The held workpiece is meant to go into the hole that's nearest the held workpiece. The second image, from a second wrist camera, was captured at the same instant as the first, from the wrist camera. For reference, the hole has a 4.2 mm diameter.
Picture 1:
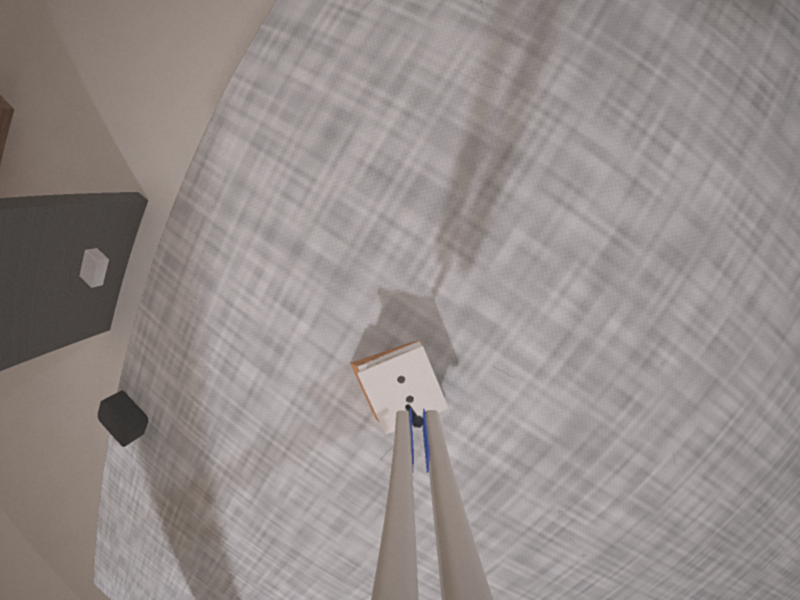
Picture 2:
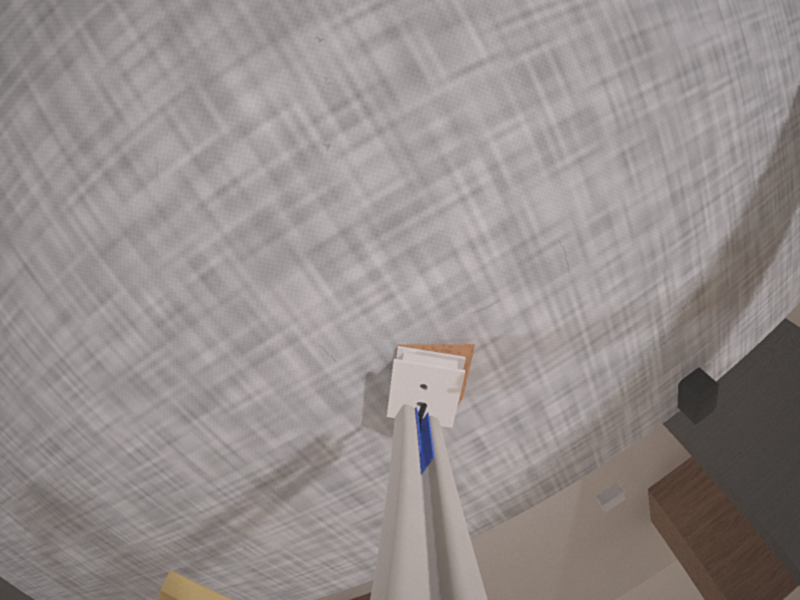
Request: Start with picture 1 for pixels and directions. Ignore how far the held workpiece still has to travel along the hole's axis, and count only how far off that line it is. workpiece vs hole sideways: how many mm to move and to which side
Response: 1.9 mm, right
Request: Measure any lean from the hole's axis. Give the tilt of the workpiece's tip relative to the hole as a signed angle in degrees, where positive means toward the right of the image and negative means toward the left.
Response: -7°
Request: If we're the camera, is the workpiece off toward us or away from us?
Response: toward us
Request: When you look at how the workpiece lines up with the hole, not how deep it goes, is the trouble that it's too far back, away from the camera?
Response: No
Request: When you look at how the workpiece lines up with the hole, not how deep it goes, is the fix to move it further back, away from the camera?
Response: Yes
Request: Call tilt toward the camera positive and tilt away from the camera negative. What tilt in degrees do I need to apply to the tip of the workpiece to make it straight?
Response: -2°
